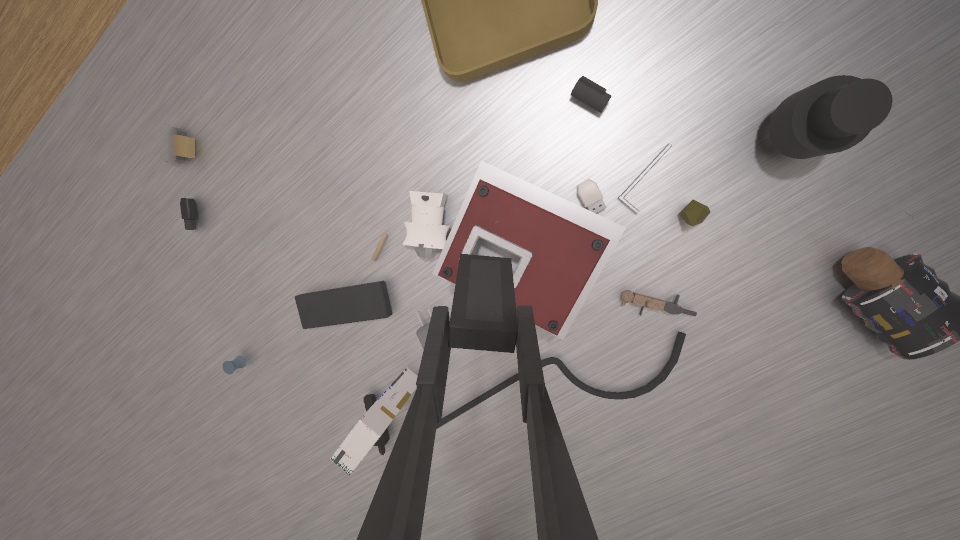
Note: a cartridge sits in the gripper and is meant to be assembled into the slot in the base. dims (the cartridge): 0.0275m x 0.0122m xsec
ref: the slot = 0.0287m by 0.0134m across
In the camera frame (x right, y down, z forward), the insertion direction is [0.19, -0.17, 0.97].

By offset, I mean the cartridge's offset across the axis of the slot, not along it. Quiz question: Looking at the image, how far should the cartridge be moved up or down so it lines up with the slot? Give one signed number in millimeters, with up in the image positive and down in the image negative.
+1.2 mm
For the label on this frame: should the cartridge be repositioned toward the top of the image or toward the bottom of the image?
Top
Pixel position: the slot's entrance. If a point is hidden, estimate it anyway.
(494, 257)
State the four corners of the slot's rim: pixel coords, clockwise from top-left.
(478, 237), (520, 257), (511, 277), (469, 256)
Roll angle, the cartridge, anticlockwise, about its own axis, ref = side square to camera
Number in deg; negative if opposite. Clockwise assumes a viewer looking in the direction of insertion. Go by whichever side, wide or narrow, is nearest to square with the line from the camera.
-4
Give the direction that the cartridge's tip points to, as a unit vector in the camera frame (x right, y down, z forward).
[0.03, -0.53, 0.85]
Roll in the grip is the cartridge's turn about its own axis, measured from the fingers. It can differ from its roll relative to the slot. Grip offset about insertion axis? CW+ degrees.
+7°
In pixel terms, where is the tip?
(484, 265)
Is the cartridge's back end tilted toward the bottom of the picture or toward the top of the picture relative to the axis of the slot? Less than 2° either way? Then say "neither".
Down
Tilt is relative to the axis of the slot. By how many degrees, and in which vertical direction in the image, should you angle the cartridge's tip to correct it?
22° down
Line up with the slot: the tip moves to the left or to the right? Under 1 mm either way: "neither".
Right
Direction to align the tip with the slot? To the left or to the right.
Right
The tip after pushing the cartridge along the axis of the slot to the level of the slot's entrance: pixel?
(491, 259)
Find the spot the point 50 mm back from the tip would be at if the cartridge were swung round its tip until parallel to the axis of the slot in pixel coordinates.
(463, 283)
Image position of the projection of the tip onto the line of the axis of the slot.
(488, 262)
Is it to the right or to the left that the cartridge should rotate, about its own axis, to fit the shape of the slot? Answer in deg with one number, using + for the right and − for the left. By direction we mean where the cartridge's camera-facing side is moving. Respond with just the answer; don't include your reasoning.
17
